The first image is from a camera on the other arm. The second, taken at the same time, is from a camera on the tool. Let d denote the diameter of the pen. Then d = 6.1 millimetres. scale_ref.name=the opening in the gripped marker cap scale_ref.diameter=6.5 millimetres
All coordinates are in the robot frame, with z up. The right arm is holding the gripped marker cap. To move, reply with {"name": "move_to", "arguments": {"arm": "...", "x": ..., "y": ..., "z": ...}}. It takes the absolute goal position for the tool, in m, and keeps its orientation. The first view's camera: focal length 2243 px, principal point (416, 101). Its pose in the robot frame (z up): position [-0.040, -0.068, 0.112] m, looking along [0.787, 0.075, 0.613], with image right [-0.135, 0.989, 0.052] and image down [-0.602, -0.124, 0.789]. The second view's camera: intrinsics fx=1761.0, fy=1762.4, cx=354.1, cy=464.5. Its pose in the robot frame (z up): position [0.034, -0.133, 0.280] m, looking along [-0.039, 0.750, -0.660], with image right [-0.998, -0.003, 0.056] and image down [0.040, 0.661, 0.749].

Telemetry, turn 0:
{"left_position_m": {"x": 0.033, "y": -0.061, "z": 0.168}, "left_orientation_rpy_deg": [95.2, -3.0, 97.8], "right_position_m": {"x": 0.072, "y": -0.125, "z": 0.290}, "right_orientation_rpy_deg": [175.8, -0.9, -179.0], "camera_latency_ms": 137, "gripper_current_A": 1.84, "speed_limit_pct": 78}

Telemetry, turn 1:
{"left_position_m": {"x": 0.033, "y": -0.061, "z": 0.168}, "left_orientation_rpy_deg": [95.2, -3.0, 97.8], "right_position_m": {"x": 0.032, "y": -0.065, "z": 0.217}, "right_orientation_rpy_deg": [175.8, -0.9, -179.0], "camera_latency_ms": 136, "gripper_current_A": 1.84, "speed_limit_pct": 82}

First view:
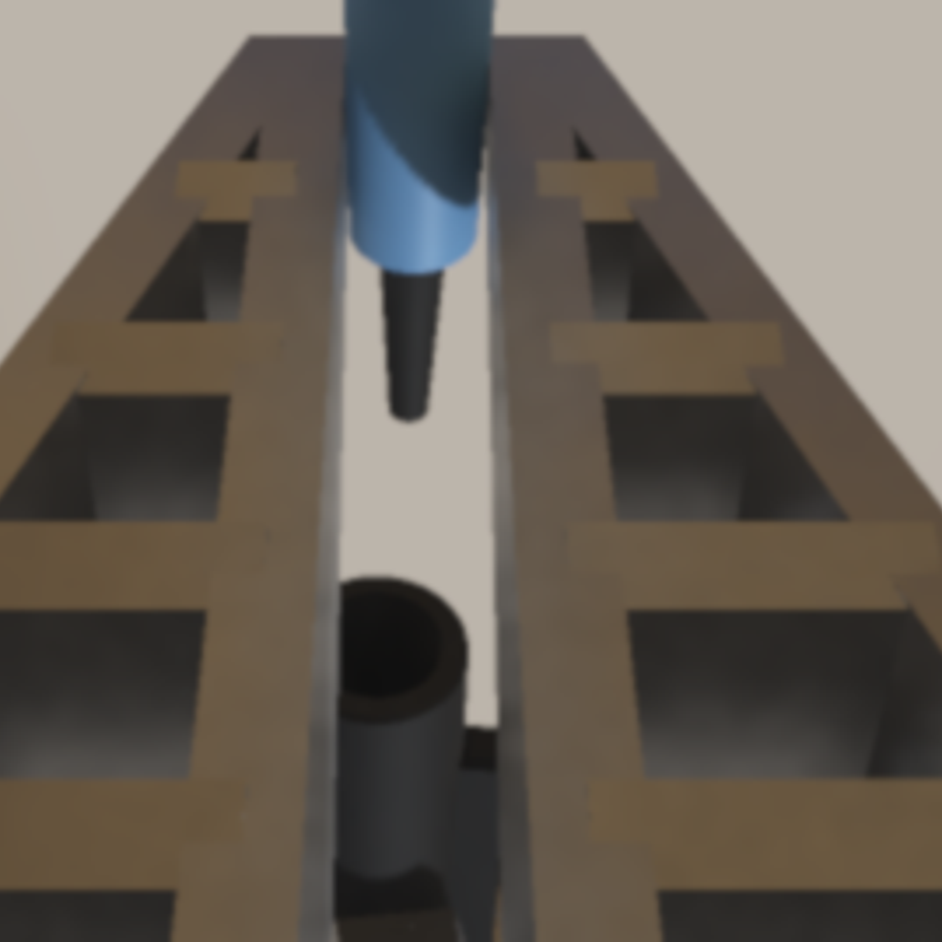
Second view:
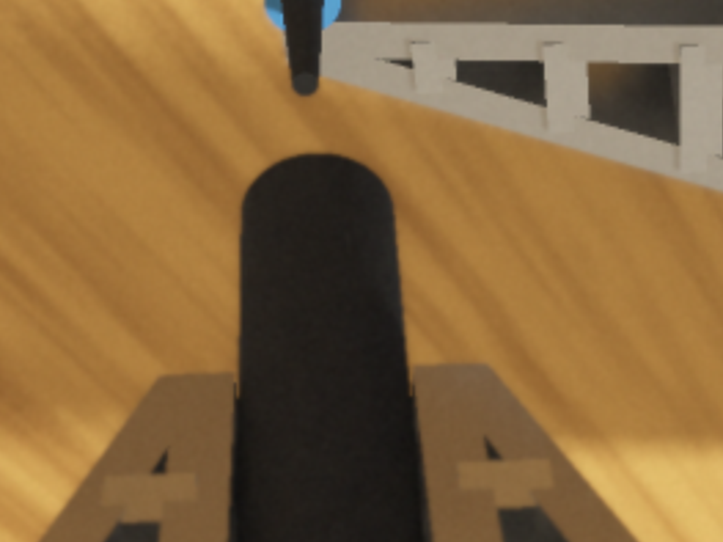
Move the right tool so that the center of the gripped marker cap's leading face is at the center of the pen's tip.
{"name": "move_to", "arguments": {"arm": "right", "x": 0.032, "y": -0.063, "z": 0.201}}
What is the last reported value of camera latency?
136 ms
